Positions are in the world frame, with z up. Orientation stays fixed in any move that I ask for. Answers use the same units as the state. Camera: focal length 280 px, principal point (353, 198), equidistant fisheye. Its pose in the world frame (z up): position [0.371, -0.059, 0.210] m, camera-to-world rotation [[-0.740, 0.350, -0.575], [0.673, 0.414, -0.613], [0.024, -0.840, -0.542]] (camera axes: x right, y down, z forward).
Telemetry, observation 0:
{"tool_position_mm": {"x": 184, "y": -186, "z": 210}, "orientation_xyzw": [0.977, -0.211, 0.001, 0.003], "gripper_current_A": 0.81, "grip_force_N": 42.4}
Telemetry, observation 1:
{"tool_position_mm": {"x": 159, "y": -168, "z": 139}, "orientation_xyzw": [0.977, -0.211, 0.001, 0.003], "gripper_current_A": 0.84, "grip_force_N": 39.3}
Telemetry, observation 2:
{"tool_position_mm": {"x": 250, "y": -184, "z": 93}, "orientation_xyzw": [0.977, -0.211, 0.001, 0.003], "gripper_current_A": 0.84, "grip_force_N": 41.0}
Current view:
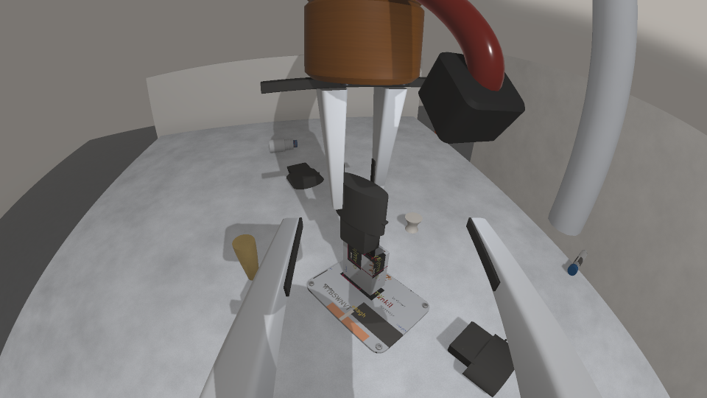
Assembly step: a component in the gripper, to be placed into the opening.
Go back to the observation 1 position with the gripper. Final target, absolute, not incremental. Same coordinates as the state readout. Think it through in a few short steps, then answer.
Now at {"x": 250, "y": -184, "z": 93}
Move by {"x": -91, "y": 16, "z": 46}
x: 250 - 91 = 159
y: -184 + 16 = -168
z: 93 + 46 = 139
So: {"x": 159, "y": -168, "z": 139}
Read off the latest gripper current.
0.84 A
